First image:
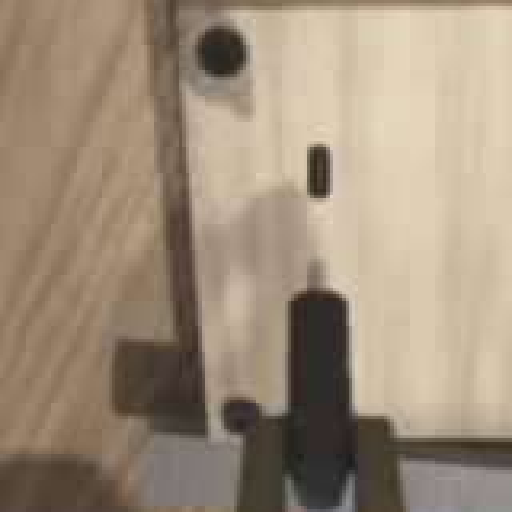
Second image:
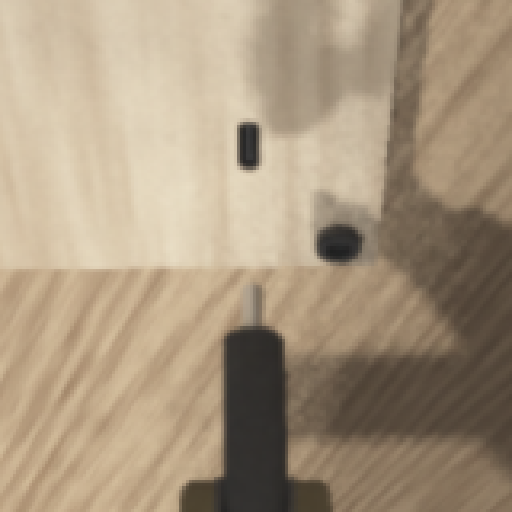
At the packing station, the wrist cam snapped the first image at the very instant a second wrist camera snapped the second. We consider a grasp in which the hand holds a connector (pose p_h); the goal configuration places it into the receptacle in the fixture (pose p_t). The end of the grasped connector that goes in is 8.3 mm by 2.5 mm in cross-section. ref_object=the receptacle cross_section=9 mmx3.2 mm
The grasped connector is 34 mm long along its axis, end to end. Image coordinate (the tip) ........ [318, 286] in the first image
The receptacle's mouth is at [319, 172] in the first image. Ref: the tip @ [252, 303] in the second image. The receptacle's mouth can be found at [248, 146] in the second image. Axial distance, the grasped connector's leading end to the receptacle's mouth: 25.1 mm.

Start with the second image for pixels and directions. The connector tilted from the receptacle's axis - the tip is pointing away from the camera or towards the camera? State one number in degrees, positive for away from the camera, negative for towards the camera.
0
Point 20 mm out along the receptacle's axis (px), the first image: [320, 260]
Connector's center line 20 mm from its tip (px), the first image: [319, 397]
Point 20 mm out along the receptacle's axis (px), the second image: [250, 269]
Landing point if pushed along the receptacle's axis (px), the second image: [251, 146]
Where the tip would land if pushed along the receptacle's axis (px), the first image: [316, 172]
